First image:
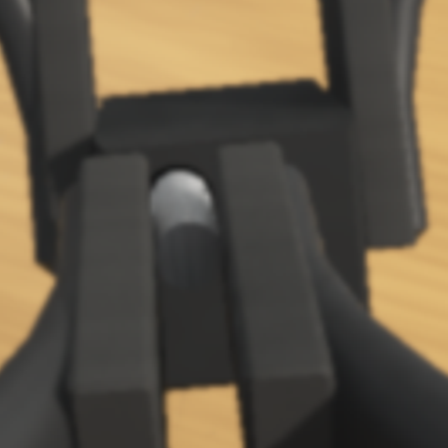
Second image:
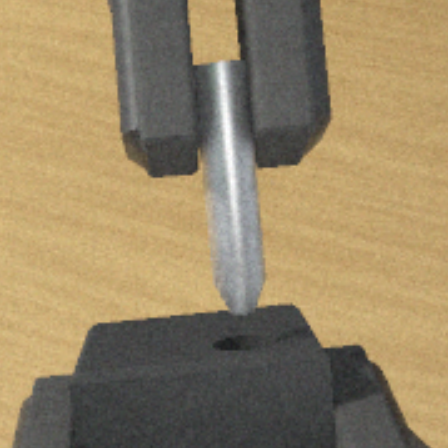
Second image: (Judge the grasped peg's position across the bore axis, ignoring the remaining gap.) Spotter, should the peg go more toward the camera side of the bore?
No

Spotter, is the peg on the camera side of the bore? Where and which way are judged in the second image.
Yes
